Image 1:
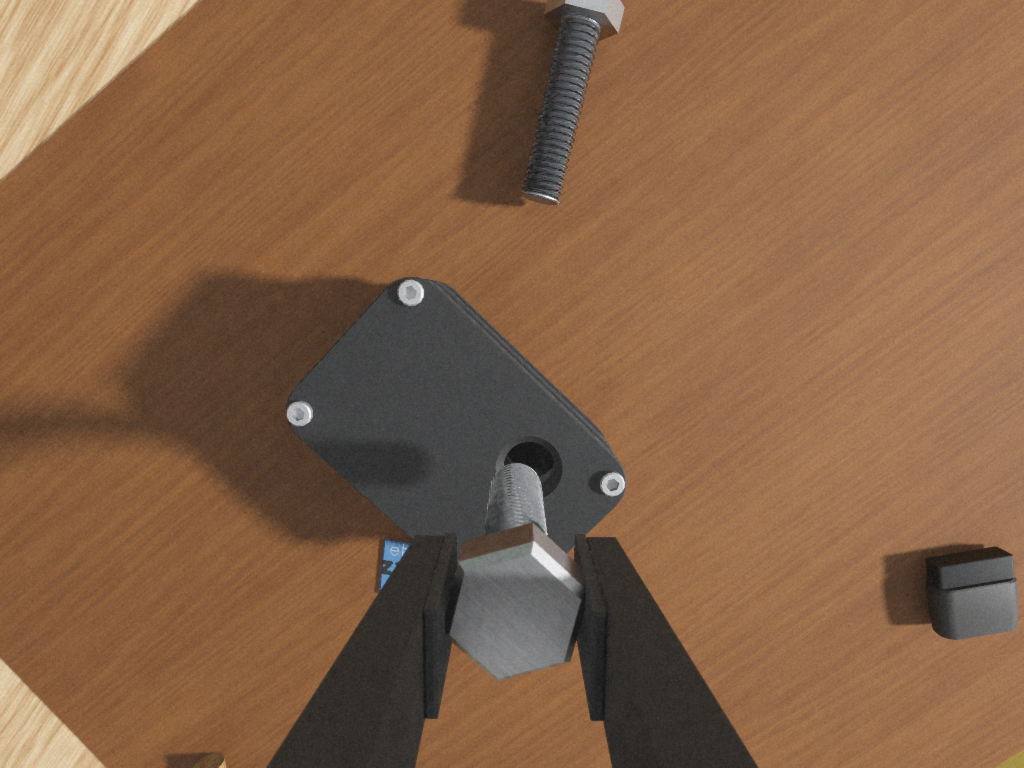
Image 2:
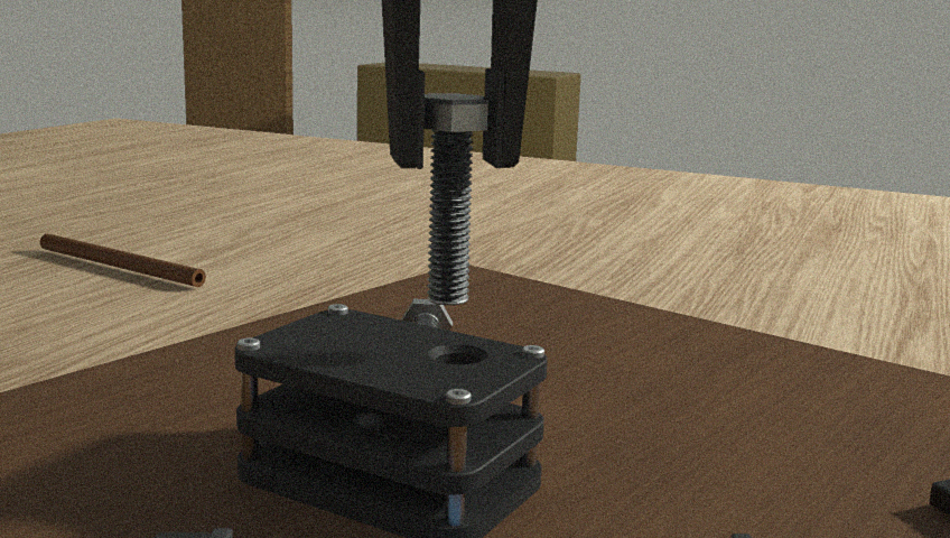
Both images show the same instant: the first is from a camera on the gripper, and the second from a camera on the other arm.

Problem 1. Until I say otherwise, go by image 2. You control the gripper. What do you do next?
Move the gripped part 3 mm to the right. Then guide it straight in.
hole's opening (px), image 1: (529, 468)
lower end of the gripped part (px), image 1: (515, 486)
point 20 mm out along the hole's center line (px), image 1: (530, 494)
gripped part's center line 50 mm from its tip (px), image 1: (515, 591)
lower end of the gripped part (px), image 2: (447, 299)
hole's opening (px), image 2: (458, 354)
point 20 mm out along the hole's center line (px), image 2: (460, 287)
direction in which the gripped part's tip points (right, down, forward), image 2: [-0.03, 0.97, 0.26]
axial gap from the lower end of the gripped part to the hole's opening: 16 mm
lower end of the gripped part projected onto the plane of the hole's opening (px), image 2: (446, 354)
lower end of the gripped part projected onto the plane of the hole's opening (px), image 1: (516, 466)
